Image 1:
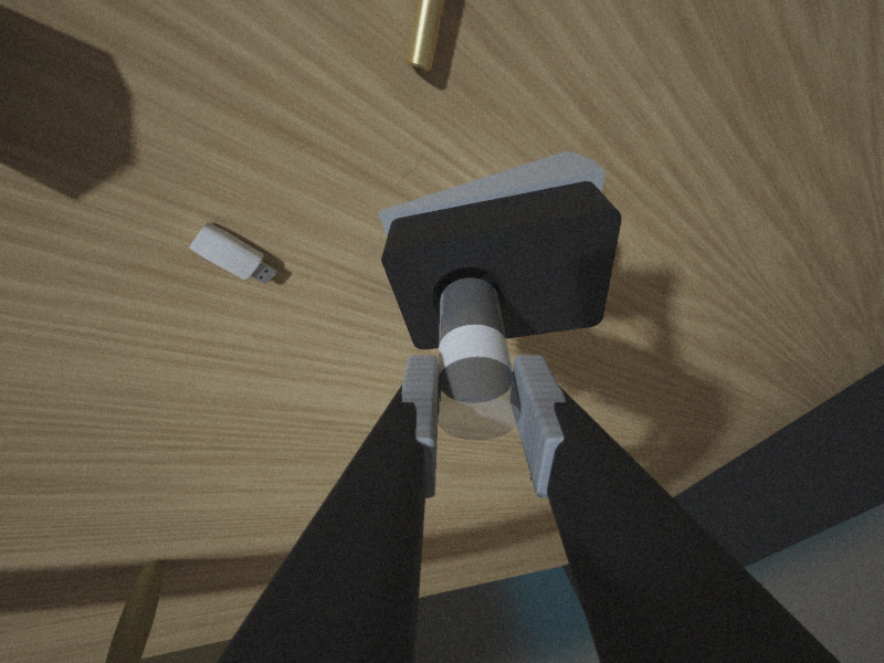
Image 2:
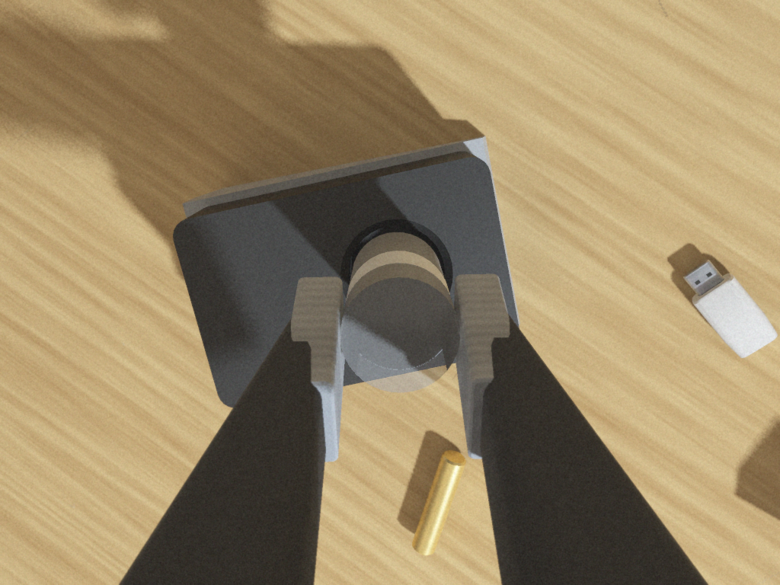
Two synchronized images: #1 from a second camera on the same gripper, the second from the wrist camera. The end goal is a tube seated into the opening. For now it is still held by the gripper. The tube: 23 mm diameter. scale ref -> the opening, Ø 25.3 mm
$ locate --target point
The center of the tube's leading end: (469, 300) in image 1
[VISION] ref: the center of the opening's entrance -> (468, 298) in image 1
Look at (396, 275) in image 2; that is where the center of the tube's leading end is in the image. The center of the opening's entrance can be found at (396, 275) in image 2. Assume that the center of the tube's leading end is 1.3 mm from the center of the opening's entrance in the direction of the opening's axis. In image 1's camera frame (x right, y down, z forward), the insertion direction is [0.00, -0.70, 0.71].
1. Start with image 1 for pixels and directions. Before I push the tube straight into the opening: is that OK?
Yes. It's lined up and straight, so slide it straight in.
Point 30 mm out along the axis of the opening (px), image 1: (473, 353)
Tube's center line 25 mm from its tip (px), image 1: (472, 346)
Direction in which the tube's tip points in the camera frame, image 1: [0.00, -0.70, 0.71]
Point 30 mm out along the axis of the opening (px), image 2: (398, 304)
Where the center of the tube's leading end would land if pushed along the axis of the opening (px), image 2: (396, 274)
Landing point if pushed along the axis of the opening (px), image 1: (468, 298)
